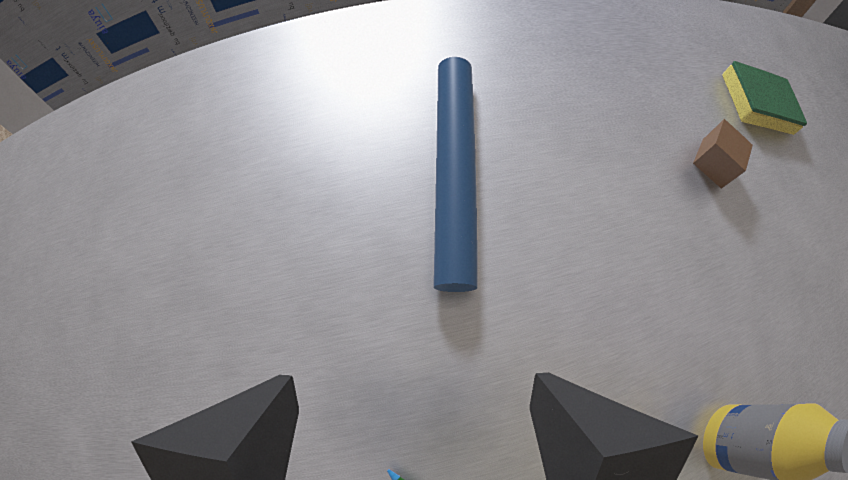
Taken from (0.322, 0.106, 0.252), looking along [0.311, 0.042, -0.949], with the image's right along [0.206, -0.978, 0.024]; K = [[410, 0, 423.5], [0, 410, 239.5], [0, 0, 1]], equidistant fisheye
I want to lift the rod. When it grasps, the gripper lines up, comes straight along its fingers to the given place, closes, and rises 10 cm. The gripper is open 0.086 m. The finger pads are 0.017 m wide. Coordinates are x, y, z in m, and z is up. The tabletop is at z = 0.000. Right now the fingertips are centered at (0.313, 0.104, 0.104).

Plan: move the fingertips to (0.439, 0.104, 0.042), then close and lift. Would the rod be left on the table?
Yes

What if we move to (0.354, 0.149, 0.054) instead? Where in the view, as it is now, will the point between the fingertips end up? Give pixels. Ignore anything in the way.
(344, 288)

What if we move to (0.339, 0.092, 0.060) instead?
(450, 342)

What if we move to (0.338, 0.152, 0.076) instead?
(319, 311)

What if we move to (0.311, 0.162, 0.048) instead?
(300, 364)
